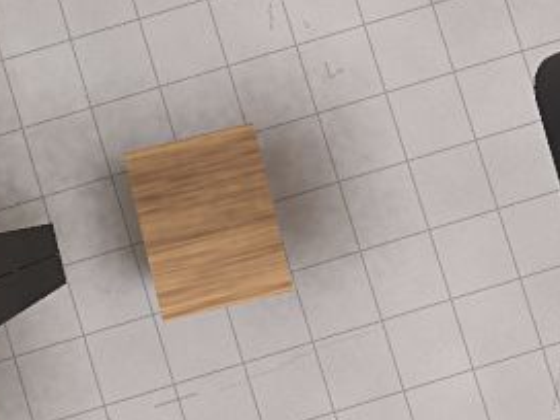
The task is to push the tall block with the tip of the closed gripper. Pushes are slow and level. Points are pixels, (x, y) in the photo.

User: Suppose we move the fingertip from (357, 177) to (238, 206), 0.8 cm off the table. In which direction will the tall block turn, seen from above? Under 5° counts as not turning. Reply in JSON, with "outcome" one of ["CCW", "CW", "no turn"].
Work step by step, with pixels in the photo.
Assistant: In the photo, it goes mostly left.
The center of mass is at (207, 216).
The push's line passes through the center of mass.
Pushing left, through the center of mass, slides it with almost no turn.
Answer: {"outcome": "no turn"}
